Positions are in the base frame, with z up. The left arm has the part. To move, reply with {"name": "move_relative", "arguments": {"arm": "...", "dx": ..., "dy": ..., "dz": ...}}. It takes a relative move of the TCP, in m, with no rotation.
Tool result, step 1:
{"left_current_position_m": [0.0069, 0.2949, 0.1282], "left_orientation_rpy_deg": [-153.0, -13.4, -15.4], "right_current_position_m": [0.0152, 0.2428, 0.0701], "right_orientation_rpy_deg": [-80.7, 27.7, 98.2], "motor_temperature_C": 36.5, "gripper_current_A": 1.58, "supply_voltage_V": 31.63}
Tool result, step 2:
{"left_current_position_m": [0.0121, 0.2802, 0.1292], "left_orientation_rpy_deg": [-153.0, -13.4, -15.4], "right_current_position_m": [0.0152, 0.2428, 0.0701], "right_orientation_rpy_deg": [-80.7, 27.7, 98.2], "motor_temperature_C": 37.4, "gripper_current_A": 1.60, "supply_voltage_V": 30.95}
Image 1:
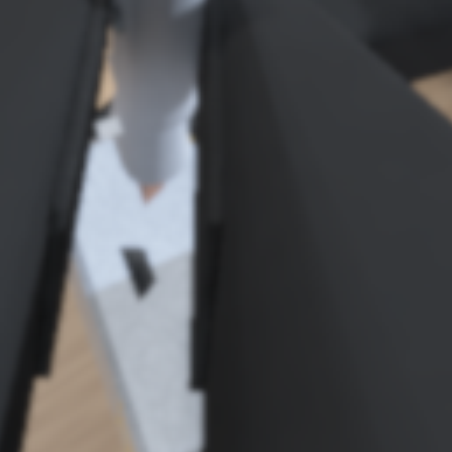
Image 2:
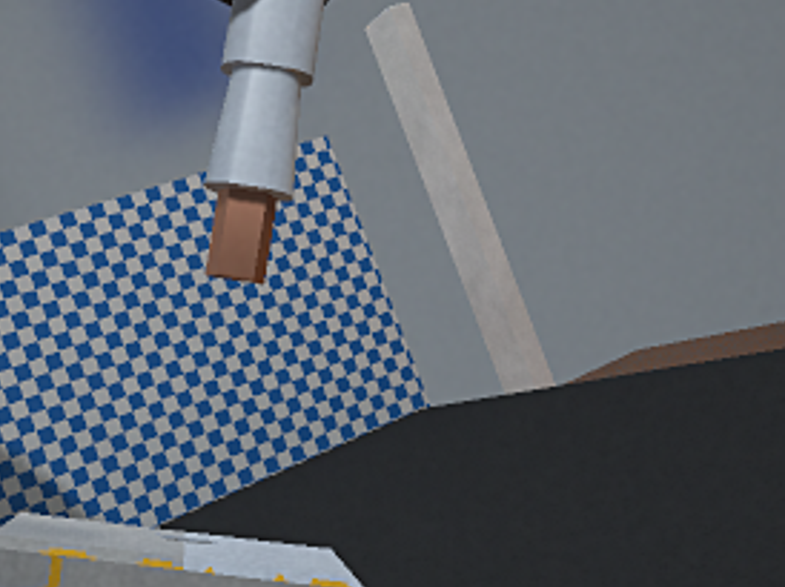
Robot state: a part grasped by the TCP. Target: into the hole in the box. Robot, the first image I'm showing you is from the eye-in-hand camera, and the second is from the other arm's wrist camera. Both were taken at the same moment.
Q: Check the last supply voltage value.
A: 30.95 V
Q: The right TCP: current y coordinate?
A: 0.2428 m
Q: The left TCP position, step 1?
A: [0.0069, 0.2949, 0.1282]
